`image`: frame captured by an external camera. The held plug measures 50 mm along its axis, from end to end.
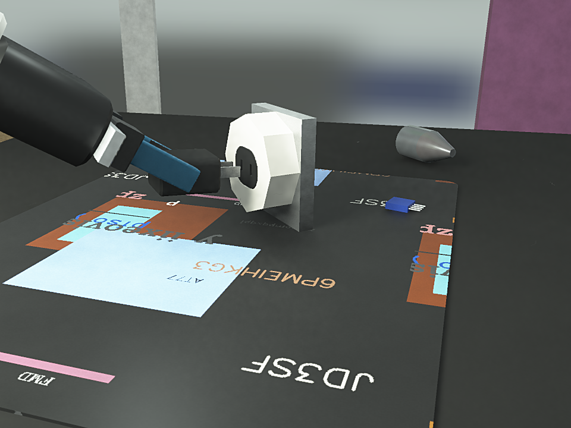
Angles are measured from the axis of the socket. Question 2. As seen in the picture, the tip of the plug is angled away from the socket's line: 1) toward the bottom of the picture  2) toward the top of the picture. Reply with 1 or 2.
1

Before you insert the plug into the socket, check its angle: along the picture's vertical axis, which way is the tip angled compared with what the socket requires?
Down

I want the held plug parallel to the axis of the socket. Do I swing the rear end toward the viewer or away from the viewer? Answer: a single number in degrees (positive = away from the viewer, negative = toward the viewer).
-3

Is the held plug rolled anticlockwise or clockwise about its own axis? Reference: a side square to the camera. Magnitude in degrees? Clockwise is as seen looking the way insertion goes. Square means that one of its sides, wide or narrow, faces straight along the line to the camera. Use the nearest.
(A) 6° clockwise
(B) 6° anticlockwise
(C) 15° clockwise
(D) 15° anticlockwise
C
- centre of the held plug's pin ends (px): (236, 168)
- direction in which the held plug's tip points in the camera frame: [0.90, -0.08, 0.44]
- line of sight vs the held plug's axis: 69°
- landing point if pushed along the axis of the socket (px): (246, 167)
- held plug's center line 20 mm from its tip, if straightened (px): (205, 172)
